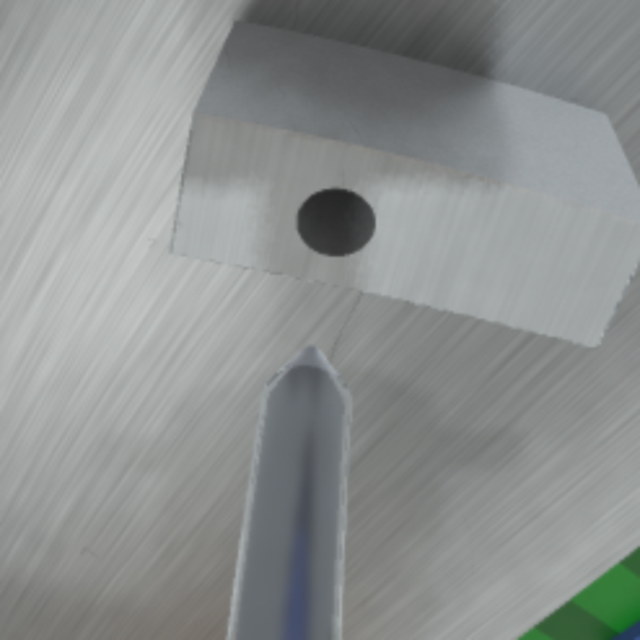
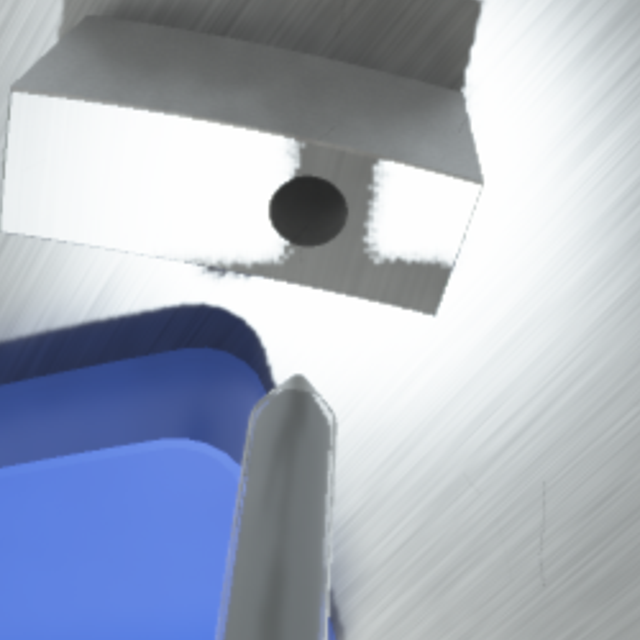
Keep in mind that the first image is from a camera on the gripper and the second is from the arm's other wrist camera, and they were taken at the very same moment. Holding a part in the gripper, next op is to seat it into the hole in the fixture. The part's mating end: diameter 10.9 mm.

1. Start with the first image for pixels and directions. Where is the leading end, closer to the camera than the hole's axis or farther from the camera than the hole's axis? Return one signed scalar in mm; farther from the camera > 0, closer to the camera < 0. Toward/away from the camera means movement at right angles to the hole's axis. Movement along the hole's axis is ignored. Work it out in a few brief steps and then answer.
The first image: leading end at (311,354), hole at (335,223)
The second image: leading end at (298,381), hole at (307,211)
Let g be the gap along the axis, d the offset away from the first image's camera, and s the offset to the right in the first image
s ≈ -1.7 mm
In the first image it looks 17.1 mm out along the axis: 0.48 g + 0.88 d + 0.01 s = 17.1
In the second image it looks 22.1 mm out along the axis: 0.41 g - 0.91 d + 0.04 s = 22.1
Solving: g = 44.0 mm, d = -4.5 mm
Final answer: -4.5
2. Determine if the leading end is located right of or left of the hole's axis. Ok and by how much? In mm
1.7 mm left
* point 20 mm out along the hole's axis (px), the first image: (330,285)
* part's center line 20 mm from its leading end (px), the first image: (300,457)
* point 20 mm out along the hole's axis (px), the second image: (299,266)
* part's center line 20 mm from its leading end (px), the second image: (287,478)
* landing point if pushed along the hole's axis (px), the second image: (315,237)
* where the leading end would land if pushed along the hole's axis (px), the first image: (328,198)
